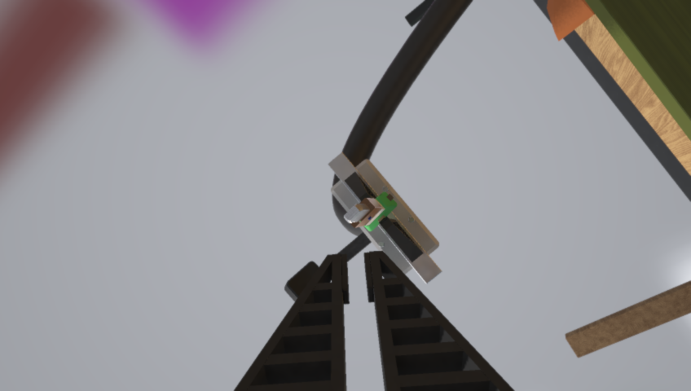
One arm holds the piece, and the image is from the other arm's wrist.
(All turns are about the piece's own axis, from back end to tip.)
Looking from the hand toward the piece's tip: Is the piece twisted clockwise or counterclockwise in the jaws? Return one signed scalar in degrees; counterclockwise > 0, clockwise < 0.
-4
